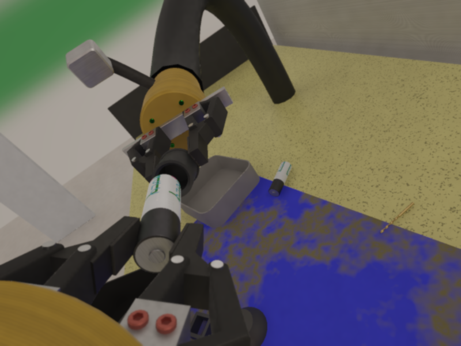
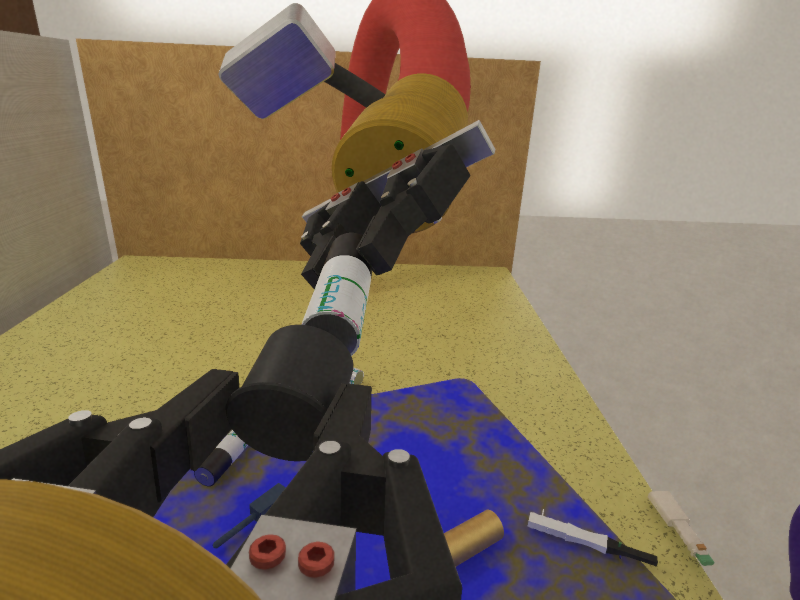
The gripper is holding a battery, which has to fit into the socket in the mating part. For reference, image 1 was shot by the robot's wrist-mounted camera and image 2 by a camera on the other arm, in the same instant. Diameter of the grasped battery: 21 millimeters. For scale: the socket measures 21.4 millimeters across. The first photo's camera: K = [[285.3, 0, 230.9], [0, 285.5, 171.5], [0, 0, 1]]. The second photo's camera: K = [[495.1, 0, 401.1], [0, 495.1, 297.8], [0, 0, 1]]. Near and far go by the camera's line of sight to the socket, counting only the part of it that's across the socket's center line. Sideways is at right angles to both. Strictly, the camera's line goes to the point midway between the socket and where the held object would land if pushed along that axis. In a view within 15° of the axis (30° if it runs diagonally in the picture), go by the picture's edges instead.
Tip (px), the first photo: (164, 188)
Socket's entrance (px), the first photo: (172, 179)
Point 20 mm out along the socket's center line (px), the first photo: (166, 190)
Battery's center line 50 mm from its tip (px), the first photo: (159, 230)
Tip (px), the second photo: (329, 338)
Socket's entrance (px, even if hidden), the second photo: (309, 359)
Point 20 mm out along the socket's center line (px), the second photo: (326, 320)
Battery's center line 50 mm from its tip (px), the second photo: (347, 272)
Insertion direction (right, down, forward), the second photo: [-0.15, 0.59, -0.79]
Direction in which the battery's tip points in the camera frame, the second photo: [-0.03, 0.49, -0.87]
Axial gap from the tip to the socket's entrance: 11 mm
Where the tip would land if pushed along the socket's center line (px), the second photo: (320, 361)
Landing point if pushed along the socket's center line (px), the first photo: (168, 182)

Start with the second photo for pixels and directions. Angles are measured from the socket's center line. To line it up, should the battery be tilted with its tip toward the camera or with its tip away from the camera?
Tilt it 10° with its tip away from the camera.

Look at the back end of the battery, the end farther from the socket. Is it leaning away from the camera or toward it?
Away

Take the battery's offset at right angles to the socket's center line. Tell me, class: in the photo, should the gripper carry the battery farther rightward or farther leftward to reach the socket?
It should carry it farther leftward.

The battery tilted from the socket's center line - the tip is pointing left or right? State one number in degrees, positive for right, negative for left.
+4

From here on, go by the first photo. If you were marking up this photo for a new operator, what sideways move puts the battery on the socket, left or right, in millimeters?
Right, 2 mm

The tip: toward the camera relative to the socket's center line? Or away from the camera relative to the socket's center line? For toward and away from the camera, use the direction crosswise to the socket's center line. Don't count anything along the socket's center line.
Away

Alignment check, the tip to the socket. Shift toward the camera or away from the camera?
Toward
